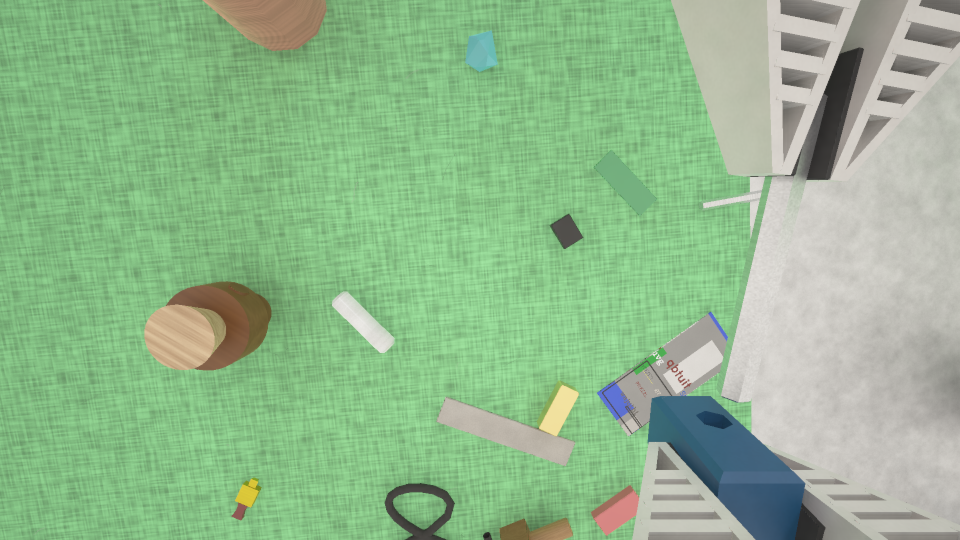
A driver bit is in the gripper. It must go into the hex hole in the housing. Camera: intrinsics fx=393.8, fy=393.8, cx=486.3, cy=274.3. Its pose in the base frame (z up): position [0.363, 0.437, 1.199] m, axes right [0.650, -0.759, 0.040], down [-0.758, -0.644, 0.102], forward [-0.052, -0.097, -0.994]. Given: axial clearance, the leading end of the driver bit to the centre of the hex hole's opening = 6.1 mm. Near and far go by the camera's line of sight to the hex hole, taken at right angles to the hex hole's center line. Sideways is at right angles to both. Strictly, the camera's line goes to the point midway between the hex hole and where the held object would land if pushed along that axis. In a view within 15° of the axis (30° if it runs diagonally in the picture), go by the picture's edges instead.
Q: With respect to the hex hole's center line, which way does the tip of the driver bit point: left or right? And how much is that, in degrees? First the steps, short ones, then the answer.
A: Tip at (732, 396)
50 mm back along its center line: (781, 195)
If it were straight, that would be at (760, 194)
The difference has a component of 20.8 px right
At about 5.4 px/mm, that's 20.8 / 5.4 = 3.9 mm
Its tail end leans asin(3.9 / 50) = 4° that way, so its tip points left
Answer: left, 4°
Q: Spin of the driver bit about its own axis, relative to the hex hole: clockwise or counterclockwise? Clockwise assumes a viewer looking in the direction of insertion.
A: clockwise
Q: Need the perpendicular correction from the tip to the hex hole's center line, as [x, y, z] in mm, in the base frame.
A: [-2.9, 3.2, 0.5]
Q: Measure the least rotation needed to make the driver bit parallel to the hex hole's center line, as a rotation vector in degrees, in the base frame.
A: [-1, 0, 5]
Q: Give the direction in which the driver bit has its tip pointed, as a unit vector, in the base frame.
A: [-0.81, -0.58, -0.11]
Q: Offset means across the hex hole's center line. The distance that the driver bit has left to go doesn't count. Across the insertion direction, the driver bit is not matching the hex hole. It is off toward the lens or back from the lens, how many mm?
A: Back from the lens, 2.9 mm.
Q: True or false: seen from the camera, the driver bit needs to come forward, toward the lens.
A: True
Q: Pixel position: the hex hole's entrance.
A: (714, 419)
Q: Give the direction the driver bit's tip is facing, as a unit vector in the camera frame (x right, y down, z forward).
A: [-0.09, 0.97, 0.21]
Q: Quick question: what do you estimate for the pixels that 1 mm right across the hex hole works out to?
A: 4.7
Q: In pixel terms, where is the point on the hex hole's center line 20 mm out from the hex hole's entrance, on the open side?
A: (723, 345)
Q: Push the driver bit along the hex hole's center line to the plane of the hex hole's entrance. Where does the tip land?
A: (729, 418)
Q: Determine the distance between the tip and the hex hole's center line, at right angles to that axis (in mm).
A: 4.3 mm
